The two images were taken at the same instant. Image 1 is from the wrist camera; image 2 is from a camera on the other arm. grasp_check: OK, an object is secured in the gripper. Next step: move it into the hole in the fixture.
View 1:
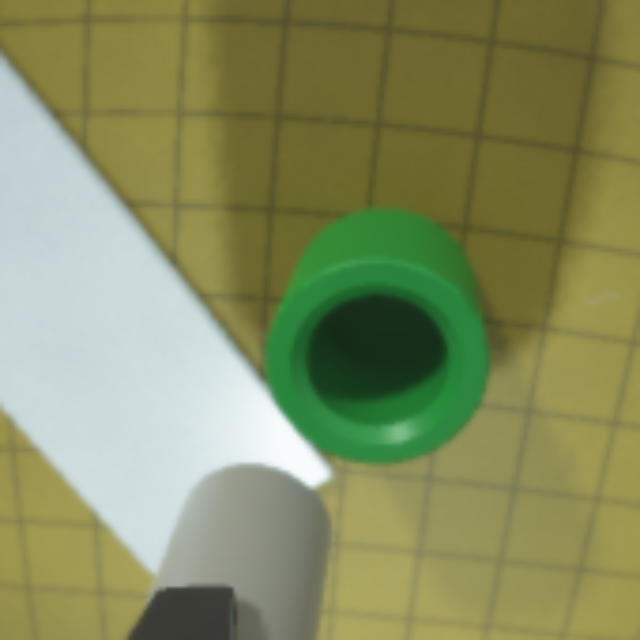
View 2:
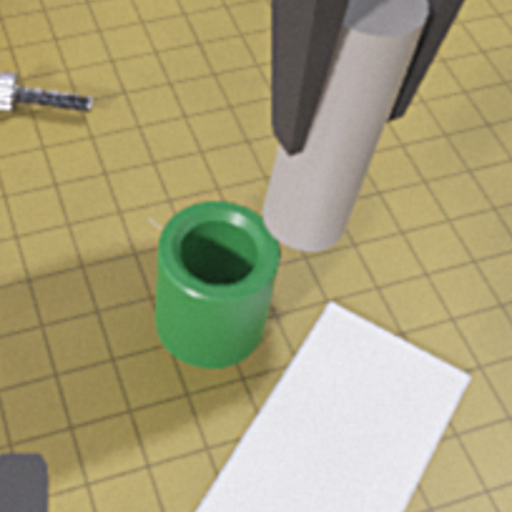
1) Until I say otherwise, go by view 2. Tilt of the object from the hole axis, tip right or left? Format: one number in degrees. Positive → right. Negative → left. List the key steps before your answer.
Tip at [304, 216]
30 mm back along its center line: [347, 81]
If it were straight, that would be at [338, 83]
The difference has a component of 9.1 px right
At about 7.43 px/mm, that's 9.1 / 7.43 = 1.2 mm
Its back end leans asin(1.2 / 30) = 2° that way, so its tip points left
So: -2

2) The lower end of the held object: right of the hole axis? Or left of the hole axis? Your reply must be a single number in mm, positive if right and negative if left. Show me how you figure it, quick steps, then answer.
Tip at [304, 216], hole at [219, 247]
Gap along the axis ≈ 17.2 mm
Pushed straight in, it lands at [290, 275]
Its miss has a component of 74.7 px right
Scale that way ≈ 5.65 px/mm
Offset = 74.7 / 5.65 = 13.2 mm
So: 13.2

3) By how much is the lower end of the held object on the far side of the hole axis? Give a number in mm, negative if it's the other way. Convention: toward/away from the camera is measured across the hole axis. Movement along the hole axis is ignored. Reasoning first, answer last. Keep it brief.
View 2: tip at [304, 216], hole at [219, 247]
View 1: tip at [255, 530], hole at [376, 366]
Let g be the gap along the axis, d the offset away from view 2's camera, and s the offset to the right in view 2
s ≈ 13.2 mm
In view 2 it looks 6.8 mm out along the axis: 0.58 g + 0.81 d - 0.05 s = 6.8
In view 1 it looks -9.3 mm across the axis (right is positive): 0.86 d - 0.5 s = -9.3
Solving: g = 17.2 mm, d = -3.1 mm
So: -3.1
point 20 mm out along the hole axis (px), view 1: [368, 452]
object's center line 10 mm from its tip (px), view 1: [238, 597]
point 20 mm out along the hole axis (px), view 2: [228, 176]
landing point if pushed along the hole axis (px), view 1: [277, 448]
